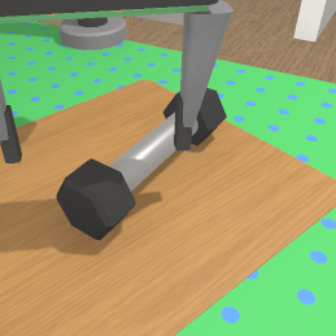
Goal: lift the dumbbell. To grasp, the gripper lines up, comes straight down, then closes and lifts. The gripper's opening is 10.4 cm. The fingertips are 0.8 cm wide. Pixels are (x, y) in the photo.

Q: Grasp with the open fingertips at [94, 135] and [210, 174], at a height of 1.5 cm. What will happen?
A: It's held firmly, and lifts cleanly.
